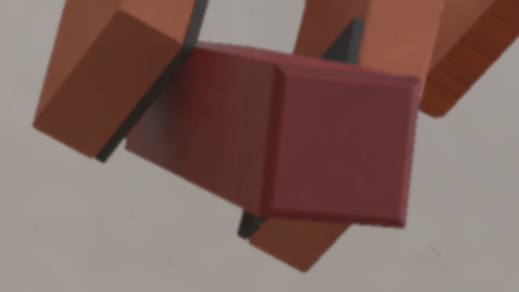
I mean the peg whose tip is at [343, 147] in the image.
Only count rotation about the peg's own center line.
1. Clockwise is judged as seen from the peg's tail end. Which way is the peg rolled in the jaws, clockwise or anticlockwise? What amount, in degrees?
23° clockwise

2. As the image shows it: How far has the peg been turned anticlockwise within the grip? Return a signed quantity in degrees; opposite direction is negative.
23

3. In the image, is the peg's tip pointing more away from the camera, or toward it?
toward

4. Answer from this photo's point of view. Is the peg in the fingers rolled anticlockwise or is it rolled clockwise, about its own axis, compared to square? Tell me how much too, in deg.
23° anticlockwise
